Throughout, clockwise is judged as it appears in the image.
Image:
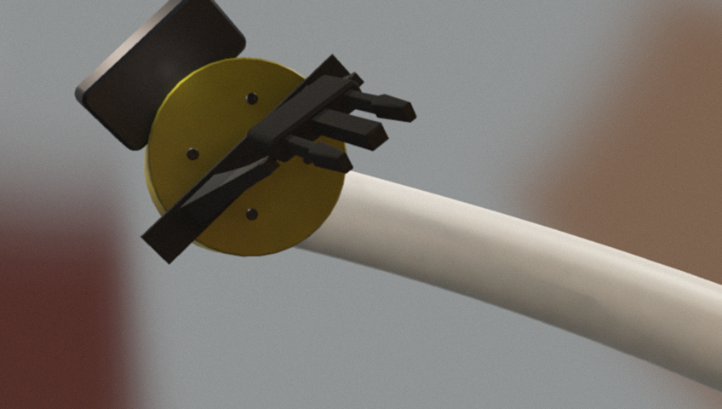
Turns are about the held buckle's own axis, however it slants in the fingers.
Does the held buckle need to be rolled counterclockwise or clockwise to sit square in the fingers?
Counterclockwise

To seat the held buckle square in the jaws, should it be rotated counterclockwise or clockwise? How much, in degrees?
8° counterclockwise
